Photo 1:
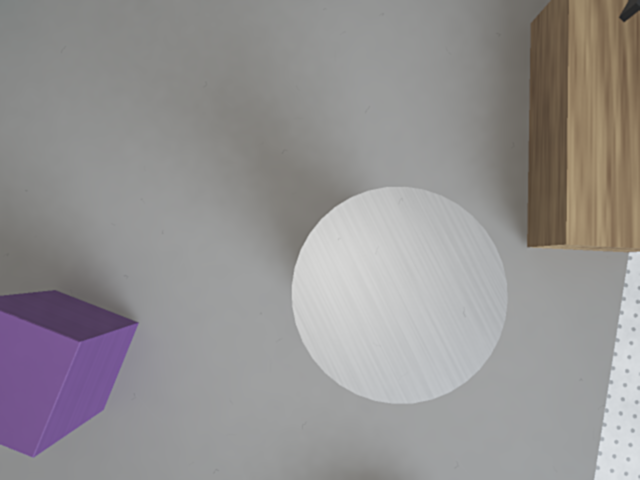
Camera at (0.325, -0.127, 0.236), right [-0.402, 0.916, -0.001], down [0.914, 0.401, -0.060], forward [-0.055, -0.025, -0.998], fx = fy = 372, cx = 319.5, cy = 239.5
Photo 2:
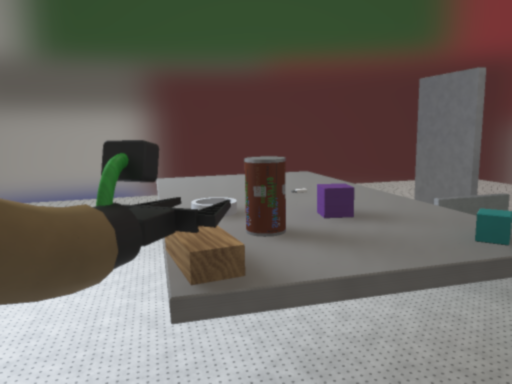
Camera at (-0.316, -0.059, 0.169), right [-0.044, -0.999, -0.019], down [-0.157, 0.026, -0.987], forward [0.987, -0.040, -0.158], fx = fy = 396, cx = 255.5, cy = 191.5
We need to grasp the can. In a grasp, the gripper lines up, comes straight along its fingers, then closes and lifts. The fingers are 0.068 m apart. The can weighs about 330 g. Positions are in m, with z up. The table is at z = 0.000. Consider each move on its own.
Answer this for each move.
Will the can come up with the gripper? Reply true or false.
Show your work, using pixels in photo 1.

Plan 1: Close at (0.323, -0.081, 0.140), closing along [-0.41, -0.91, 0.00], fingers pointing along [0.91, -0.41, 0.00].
Open fingertips: (398, 229) and (582, 428)
Their height above the table: 0.140 m
Way in: clear.
Between the pads: nothing. They close 0.013 m to the side of it.
Answer: false

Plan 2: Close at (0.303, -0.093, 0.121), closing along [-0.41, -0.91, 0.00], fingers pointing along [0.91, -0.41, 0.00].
Open fingertips: (374, 162) and (524, 324)
Their height above the table: 0.121 m
Way in: clear.
The fingers overlap it by 0.011 m from their tips.
They meet a corner or a slope.
That's too steep for friction to hold.
Answer: false
